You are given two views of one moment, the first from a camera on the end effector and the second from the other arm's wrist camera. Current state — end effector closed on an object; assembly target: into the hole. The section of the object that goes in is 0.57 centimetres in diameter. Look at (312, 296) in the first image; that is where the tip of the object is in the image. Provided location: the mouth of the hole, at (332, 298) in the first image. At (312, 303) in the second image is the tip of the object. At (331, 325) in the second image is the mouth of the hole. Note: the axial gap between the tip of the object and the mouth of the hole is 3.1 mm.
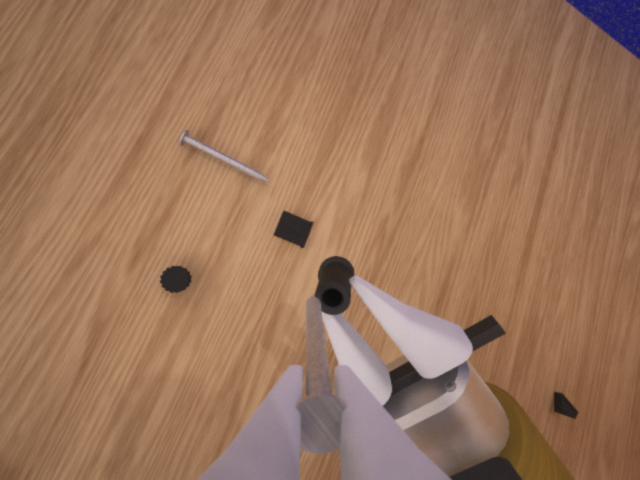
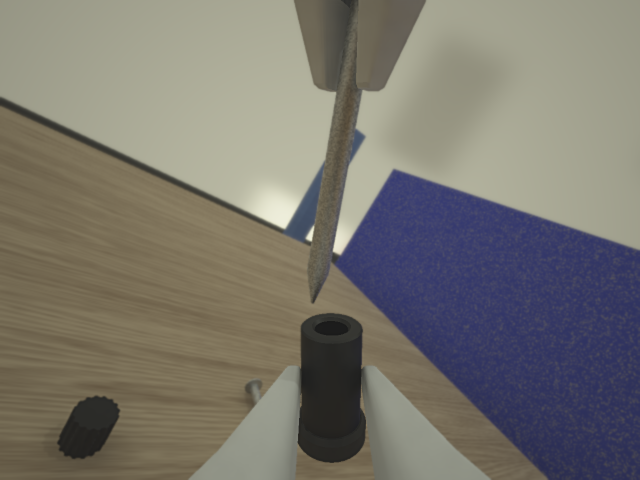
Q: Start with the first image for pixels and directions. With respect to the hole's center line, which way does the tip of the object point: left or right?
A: left

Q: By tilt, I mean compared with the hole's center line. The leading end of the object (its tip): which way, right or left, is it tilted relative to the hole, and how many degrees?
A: Left, 8°

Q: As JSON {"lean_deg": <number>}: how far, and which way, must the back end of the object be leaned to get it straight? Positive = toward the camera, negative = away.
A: {"lean_deg": -6}

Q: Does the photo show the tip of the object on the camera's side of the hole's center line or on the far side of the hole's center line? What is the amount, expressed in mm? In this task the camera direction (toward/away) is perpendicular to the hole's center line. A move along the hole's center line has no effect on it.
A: 0.6 mm to the camera's side
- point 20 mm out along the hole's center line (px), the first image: (328, 323)
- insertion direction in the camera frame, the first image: [0.11, -0.25, 0.96]
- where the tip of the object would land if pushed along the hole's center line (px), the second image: (312, 314)
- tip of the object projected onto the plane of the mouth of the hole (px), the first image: (313, 293)

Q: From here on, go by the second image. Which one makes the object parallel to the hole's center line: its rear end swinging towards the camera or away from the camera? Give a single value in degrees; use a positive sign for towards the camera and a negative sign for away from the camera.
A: -2

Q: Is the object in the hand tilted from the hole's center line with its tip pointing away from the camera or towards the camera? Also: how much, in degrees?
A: 2° away

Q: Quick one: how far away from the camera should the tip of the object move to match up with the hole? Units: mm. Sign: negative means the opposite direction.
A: -6.5

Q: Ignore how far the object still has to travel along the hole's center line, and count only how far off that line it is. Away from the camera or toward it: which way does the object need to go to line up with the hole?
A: toward
